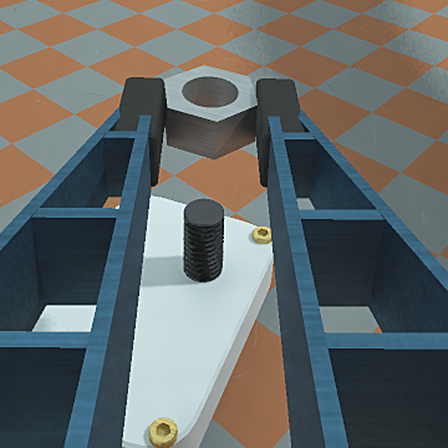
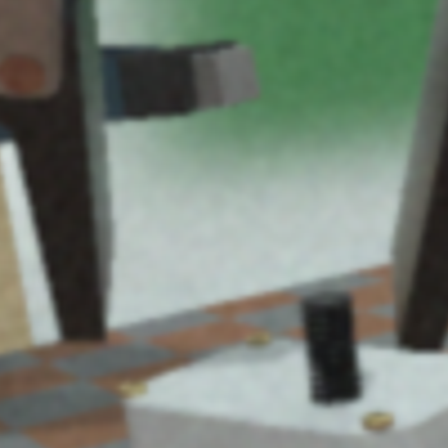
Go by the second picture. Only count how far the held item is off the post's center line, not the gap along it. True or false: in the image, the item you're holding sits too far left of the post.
True
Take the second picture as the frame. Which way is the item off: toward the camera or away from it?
Away from the camera, 6 mm.
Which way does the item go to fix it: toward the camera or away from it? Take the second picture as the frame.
Toward the camera, 6 mm.
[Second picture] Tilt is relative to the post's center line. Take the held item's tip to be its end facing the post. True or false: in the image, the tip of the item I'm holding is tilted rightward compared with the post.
True
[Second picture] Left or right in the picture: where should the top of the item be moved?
Right
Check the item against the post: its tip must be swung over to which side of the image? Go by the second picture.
Left
